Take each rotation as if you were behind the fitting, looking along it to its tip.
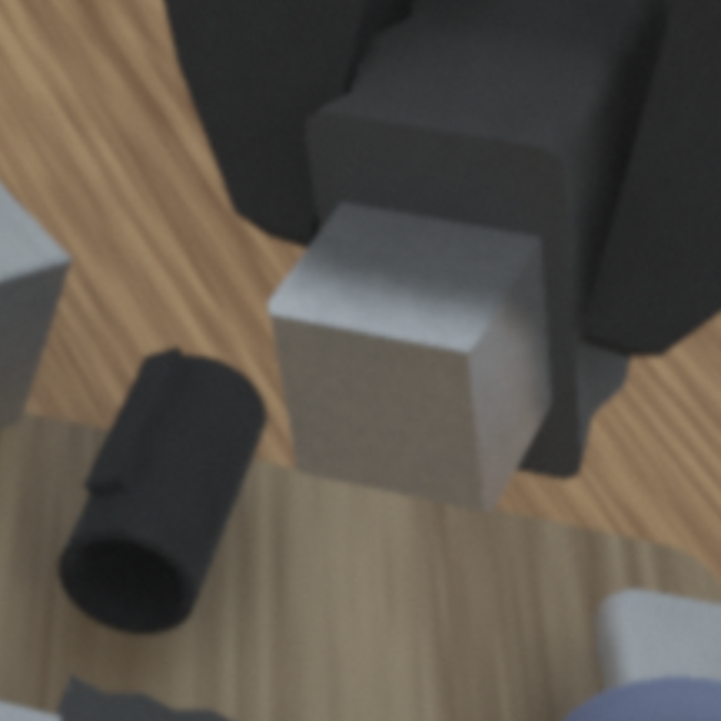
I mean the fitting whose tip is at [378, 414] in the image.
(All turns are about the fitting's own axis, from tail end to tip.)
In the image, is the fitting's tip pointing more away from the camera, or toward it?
toward
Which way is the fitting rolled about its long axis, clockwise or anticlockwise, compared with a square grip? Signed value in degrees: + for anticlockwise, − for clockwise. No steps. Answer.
-12
